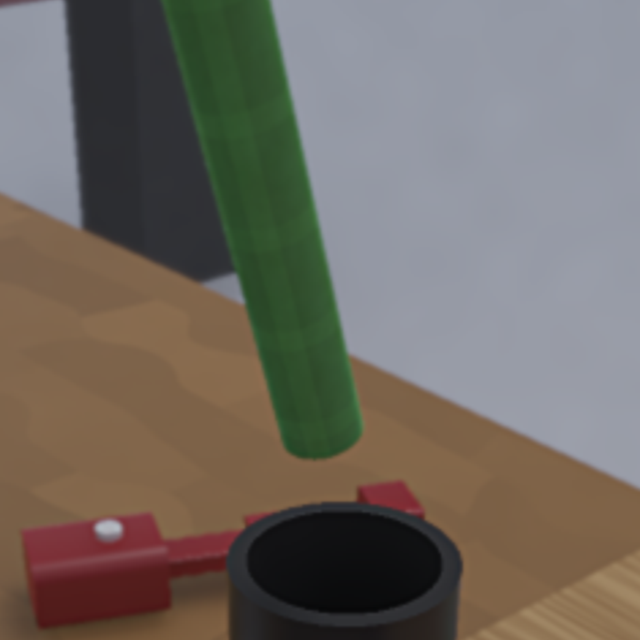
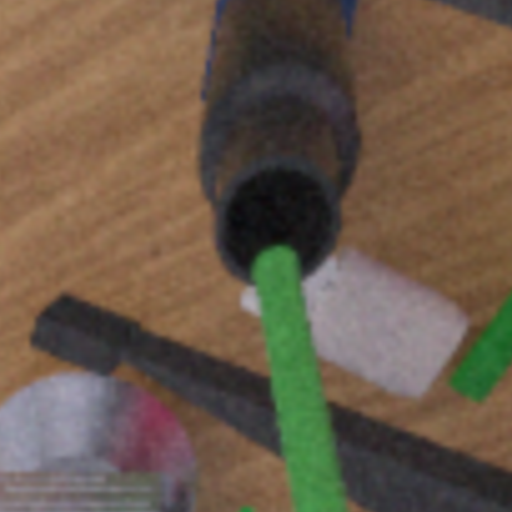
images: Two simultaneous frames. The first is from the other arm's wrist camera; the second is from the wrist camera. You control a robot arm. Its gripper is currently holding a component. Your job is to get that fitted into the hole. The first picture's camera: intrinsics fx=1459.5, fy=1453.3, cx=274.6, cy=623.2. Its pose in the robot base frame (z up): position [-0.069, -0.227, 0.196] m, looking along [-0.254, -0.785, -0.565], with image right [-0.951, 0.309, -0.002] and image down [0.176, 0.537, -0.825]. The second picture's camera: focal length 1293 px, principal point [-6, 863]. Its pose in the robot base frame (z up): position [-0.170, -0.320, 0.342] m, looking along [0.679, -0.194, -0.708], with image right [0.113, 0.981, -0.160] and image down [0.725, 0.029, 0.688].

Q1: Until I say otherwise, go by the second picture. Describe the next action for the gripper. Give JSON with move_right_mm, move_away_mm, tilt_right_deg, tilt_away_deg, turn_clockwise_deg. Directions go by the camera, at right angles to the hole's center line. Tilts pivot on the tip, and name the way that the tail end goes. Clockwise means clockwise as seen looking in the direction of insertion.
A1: {"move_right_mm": 0.0, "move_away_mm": -2.0, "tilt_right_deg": -7, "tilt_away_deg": -15, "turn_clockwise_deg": 0}
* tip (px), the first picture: [322, 432]
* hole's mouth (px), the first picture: [344, 559]
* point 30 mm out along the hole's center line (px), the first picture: [355, 185]
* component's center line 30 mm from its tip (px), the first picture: [229, 50]
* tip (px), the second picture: [275, 267]
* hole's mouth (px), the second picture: [276, 224]
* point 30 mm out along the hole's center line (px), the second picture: [275, 302]
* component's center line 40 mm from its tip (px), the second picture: [311, 460]
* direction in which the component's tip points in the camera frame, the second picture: [0.00, -0.85, 0.53]
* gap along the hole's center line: 11.6 mm
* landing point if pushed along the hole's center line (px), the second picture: [276, 239]
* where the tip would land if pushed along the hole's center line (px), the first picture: [320, 564]
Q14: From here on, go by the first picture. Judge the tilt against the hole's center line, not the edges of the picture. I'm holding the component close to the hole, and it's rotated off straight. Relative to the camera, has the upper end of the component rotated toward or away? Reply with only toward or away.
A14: toward
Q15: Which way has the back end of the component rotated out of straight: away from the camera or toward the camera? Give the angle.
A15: Toward the camera, 12°
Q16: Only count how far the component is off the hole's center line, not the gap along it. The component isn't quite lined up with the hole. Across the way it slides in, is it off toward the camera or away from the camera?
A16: toward
